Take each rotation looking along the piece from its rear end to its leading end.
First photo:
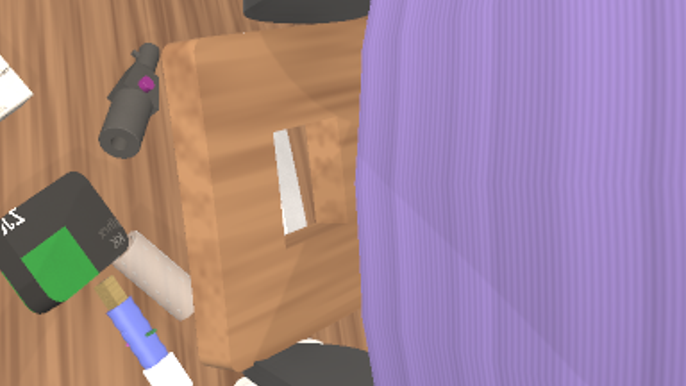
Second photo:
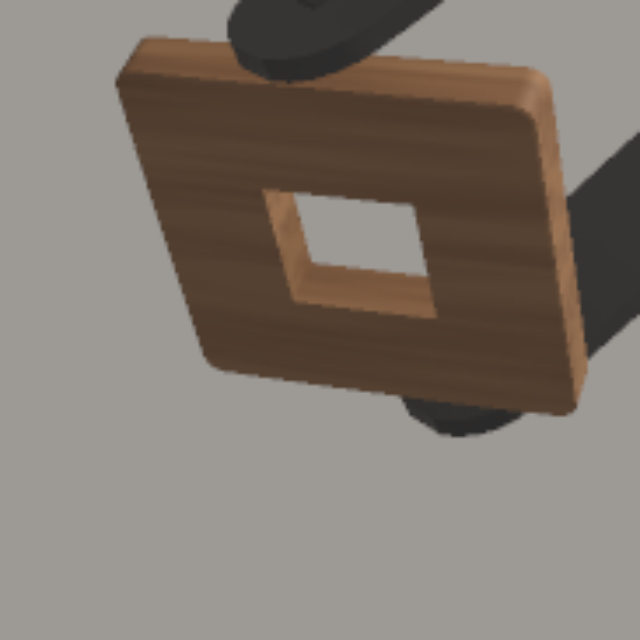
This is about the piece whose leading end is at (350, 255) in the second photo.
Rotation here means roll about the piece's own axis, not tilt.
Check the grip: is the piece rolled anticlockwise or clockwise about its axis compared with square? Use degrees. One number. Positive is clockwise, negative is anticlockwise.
-11

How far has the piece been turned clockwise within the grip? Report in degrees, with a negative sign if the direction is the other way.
-11

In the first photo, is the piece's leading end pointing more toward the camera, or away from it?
away
